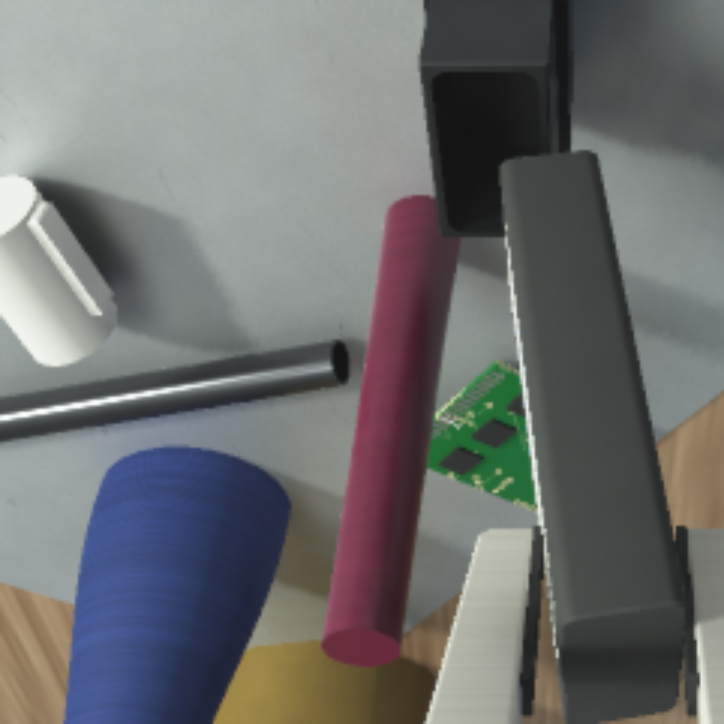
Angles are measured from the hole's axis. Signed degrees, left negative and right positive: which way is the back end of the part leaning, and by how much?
+9°
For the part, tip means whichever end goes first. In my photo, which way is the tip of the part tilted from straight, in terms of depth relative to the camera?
Toward the camera
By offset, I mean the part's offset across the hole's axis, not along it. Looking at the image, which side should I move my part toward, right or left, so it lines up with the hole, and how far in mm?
Left, 10 mm
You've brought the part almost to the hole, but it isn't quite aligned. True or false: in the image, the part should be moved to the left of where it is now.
True
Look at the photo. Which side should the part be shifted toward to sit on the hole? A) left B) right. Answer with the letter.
A
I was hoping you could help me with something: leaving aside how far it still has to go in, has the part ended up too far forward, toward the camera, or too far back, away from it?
back
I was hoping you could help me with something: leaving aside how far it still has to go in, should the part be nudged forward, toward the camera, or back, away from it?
forward
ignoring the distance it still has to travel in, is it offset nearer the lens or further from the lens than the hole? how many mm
further from the lens, 9 mm
